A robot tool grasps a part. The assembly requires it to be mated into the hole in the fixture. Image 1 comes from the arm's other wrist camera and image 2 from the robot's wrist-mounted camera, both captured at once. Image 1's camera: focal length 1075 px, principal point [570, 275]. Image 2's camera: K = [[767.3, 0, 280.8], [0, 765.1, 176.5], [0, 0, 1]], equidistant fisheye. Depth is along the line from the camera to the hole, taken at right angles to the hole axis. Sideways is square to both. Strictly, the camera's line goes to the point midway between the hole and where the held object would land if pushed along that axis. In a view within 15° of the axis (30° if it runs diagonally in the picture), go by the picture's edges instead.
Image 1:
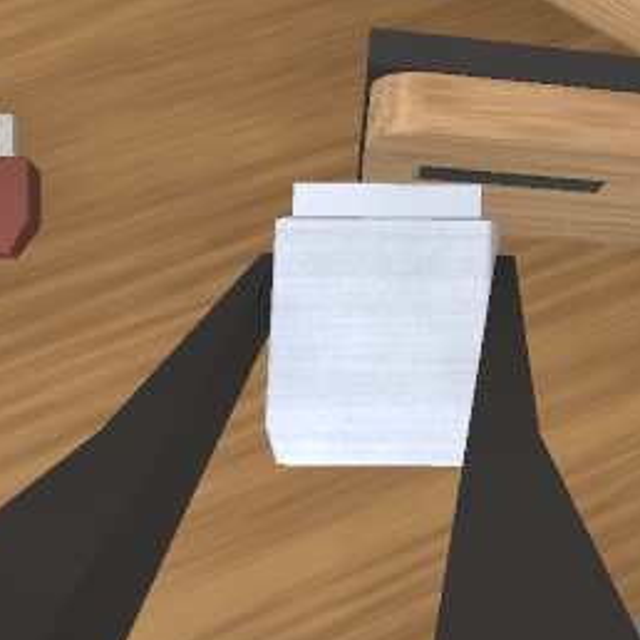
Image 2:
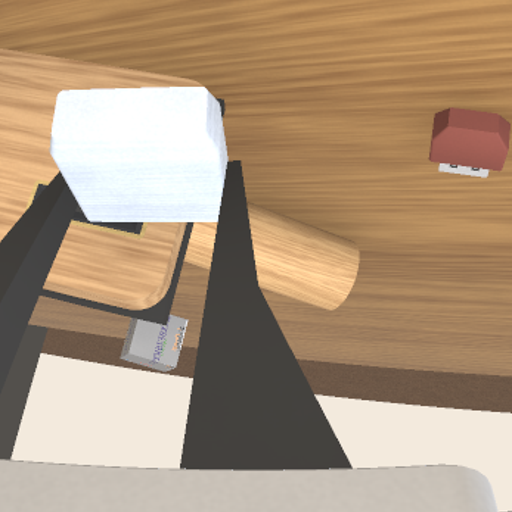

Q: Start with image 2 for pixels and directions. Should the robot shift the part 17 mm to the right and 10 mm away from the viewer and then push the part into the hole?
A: Not yet. That move goes the wrong way. Swing the part's rear end 2 degrees toward the viewer, pivoting on its leading end. Turn it 12 degrees clockwise, as seen from its rear end. Move the part 17 mm to the left and 10 mm away from the viewer. Then push it straight in.
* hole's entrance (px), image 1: [512, 180]
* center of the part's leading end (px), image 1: [391, 188]
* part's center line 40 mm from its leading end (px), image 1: [383, 430]
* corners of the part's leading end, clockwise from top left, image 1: [293, 181], [481, 183], [485, 194], [305, 192]
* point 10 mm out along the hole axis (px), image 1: [509, 238]
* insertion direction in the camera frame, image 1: [0.02, -0.98, 0.19]
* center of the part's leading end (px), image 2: [162, 208]
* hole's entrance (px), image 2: [87, 208]
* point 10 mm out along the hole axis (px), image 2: [78, 192]
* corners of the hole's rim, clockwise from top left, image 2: [38, 183], [148, 206], [139, 234], [29, 210]
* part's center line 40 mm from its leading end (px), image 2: [133, 126]
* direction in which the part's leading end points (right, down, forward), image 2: [0.01, 0.46, 0.89]
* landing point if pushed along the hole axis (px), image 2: [163, 211]
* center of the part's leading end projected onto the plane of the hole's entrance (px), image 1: [392, 175]
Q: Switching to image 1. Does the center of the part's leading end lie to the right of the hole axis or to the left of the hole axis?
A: left
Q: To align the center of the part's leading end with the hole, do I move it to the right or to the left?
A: right
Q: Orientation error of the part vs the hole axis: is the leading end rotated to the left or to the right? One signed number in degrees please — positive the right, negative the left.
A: -1
